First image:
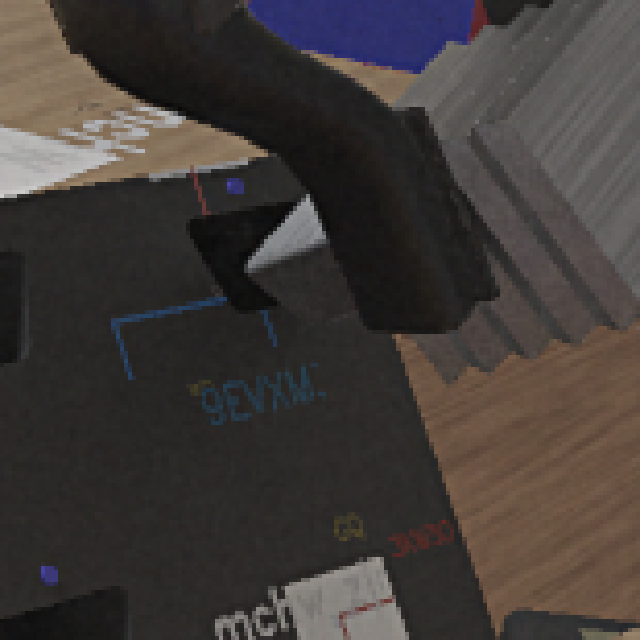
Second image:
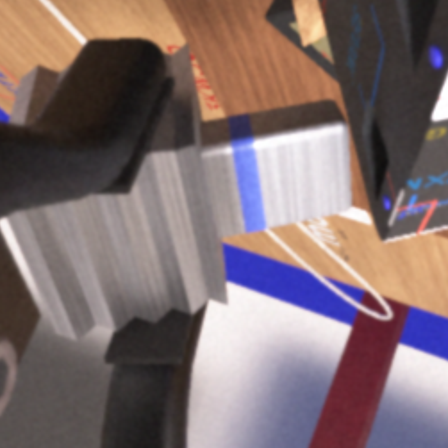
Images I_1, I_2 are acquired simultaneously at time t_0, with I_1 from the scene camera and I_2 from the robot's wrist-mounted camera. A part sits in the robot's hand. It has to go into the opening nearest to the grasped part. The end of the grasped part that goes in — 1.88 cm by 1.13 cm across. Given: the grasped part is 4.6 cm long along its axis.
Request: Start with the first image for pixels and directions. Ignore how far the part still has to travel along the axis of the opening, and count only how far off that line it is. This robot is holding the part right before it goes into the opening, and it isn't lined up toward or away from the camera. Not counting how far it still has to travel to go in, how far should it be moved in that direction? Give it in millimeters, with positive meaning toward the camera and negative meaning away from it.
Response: +2.6 mm

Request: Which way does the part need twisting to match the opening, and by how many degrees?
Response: Clockwise, 26°

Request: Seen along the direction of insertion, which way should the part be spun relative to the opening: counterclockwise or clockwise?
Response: It should be spun clockwise.

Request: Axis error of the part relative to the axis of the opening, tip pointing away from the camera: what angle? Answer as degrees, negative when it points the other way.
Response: 1

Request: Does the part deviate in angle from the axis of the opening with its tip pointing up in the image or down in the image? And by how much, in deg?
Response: 0°
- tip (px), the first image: x=308, y=263
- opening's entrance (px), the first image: x=258, y=257
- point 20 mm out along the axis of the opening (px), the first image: x=387, y=204
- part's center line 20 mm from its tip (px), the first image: x=441, y=210
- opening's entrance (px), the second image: x=373, y=148
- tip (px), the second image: x=342, y=147
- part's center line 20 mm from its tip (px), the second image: x=215, y=171
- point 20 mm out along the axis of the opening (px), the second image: x=244, y=174
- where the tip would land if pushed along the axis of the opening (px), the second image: x=368, y=142
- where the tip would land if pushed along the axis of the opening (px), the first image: x=282, y=273
